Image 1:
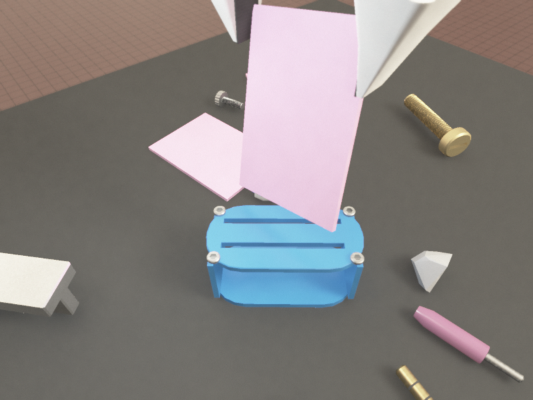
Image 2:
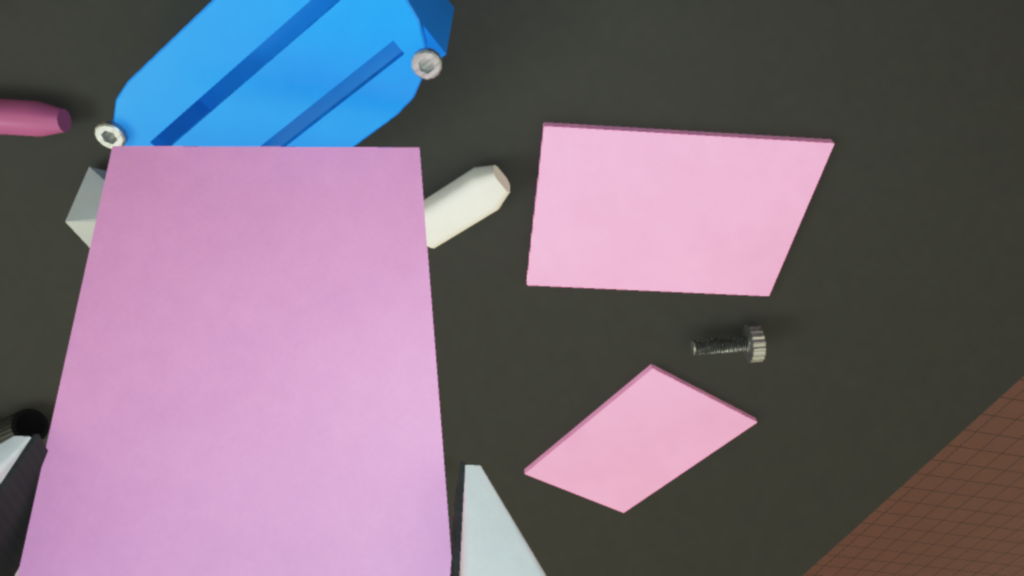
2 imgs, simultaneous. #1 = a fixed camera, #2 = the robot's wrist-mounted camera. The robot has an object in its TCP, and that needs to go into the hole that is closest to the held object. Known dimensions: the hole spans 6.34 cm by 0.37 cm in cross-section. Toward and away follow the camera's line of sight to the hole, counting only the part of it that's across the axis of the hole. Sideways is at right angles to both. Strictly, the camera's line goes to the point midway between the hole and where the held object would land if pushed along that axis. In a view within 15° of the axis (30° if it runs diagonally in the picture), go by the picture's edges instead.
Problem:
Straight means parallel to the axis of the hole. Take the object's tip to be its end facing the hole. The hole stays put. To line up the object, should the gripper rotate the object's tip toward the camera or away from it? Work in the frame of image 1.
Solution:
Rotate the tip 21° away from the camera.
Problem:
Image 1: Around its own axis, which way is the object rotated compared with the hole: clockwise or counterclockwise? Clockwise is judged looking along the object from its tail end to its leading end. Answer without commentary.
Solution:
clockwise
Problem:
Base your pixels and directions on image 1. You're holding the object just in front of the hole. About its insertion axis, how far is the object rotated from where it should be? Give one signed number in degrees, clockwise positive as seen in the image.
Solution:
+43°
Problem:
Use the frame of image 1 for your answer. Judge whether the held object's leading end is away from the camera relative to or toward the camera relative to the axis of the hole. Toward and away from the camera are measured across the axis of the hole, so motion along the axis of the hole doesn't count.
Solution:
toward
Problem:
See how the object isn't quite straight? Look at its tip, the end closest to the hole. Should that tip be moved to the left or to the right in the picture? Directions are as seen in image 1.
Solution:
Right
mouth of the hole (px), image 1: [282, 221]
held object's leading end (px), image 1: [282, 205]
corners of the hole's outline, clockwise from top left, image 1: [224, 218], [340, 218], [341, 224], [223, 223]
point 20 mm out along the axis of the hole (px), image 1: [282, 195]
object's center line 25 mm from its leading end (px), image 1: [289, 159]
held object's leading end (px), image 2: [273, 150]
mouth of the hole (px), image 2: [298, 126]
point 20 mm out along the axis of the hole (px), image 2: [276, 169]
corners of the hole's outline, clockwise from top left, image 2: [206, 189], [393, 40], [404, 53], [218, 198]
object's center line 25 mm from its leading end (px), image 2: [267, 247]
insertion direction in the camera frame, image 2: [-0.01, -0.64, 0.77]
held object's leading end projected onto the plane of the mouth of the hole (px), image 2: [290, 118]
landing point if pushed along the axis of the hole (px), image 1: [282, 224]
